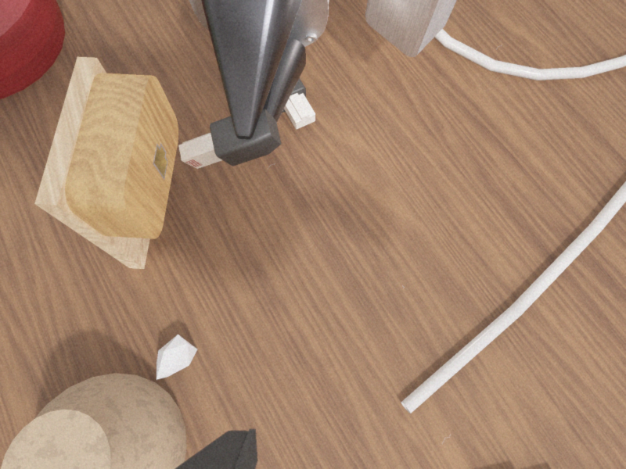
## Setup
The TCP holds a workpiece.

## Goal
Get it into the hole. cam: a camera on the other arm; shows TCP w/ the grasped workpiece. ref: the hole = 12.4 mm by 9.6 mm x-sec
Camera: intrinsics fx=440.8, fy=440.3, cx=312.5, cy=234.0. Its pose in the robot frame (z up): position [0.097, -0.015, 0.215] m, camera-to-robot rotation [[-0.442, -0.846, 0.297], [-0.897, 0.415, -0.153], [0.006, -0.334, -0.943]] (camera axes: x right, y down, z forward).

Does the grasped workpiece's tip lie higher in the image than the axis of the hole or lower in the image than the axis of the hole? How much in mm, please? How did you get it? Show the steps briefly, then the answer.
Tip at (187, 157), hole at (160, 162)
Gap along the axis ≈ 10.5 mm
Pushed straight in, it lands at (161, 156)
Its miss has a component of 6.1 px toward the top of the picture
Scale that way ≈ 2.53 px/mm
Offset = 6.1 / 2.53 = 2.4 mm
So: Higher, 2.4 mm
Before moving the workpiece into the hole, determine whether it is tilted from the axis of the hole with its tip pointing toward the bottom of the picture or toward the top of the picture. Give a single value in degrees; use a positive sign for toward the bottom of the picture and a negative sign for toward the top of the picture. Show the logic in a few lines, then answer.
Tip at (187, 157)
30 mm back along its center line: (255, 133)
If it were straight, that would be at (262, 161)
The difference has a component of 27.0 px toward the top of the picture
At about 2.59 px/mm, that's 27.0 / 2.59 = 10.4 mm
Its tail end leans asin(10.4 / 30) = 20° that way, so its tip points toward the bottom of the picture
So: 20
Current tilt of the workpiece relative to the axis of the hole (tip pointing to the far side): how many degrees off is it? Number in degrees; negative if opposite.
10
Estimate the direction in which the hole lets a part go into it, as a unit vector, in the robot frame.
[0.49, 0.87, 0.00]
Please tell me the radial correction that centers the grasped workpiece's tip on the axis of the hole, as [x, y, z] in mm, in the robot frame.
[-2.3, 1.3, -0.1]
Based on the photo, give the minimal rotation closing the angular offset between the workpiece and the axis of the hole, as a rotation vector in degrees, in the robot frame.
[16, -9, -13]
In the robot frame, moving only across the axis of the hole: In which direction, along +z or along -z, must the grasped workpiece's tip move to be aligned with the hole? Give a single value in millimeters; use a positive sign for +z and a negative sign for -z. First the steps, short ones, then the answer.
Move toward the bottom of the picture ≈ 2.4 mm, along [-0.77, 0.43, -0.47]
Move to the far side ≈ -1.1 mm, along [0.41, -0.23, -0.88]
z: 2.4 × -0.47 + -1.1 × -0.88 = -0.2 mm
So: -0.2
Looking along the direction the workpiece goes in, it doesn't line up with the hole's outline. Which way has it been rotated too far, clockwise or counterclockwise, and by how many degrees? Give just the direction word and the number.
counterclockwise 11
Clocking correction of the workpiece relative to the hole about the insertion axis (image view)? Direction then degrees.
CW 11 deg
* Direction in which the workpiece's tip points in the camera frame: [-0.94, 0.27, 0.23]
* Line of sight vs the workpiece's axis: 65 deg
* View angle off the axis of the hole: 70 deg
